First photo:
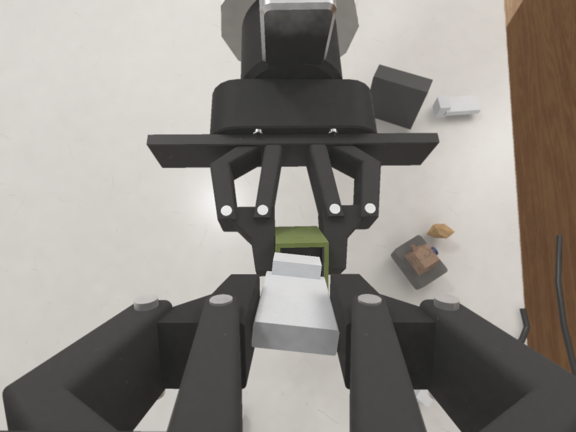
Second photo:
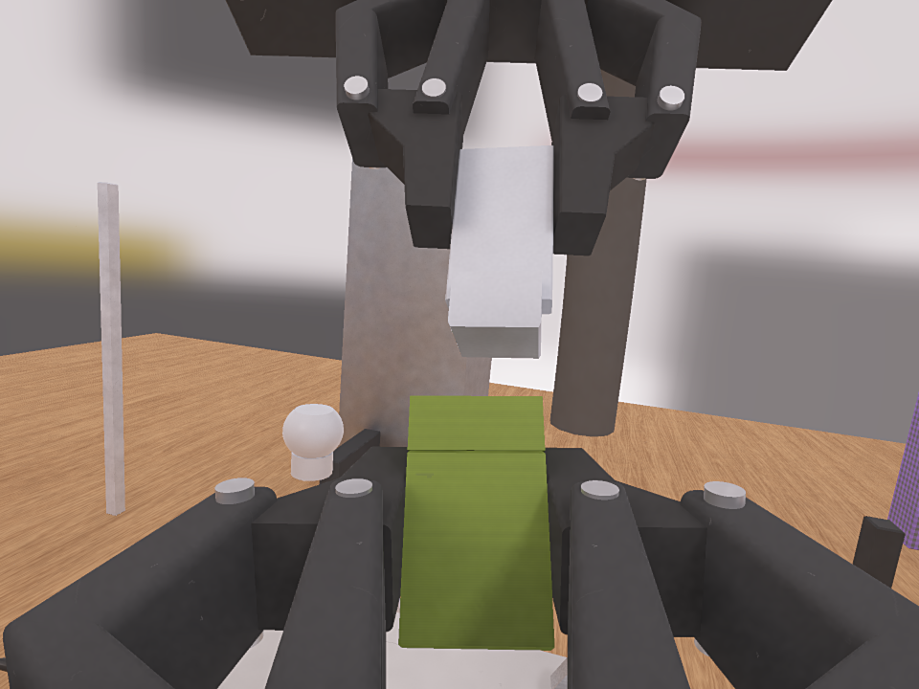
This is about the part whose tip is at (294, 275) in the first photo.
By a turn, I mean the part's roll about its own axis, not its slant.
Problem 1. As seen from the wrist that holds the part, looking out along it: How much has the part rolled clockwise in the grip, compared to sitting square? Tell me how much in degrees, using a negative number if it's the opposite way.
6
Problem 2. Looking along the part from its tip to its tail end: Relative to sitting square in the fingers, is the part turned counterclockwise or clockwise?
counterclockwise
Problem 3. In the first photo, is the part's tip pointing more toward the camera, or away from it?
away
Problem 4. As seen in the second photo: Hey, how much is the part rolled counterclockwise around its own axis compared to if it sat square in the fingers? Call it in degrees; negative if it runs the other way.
6
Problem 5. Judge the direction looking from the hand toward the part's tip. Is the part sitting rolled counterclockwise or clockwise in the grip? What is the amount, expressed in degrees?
clockwise, 6 degrees
